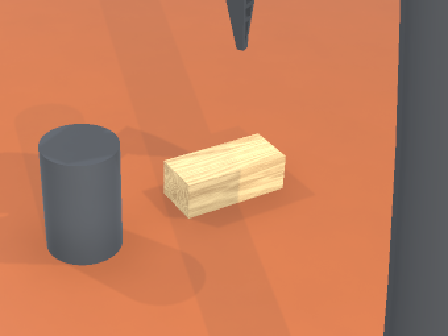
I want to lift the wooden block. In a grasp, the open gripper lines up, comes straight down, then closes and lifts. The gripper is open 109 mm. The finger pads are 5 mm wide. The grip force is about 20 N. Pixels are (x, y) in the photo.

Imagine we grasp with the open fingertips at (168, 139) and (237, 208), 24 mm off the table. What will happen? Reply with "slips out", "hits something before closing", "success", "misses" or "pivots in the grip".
success
